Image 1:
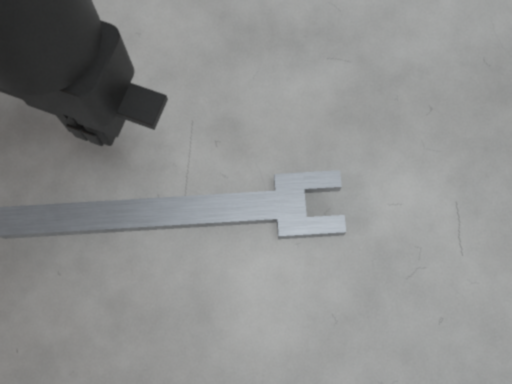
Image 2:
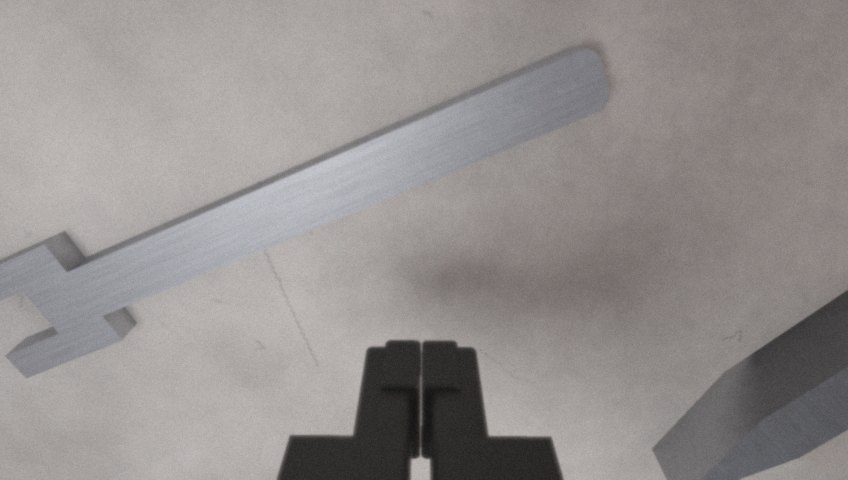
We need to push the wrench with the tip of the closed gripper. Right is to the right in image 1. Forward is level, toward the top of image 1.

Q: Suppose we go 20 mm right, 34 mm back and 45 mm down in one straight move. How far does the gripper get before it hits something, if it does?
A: About 52 mm
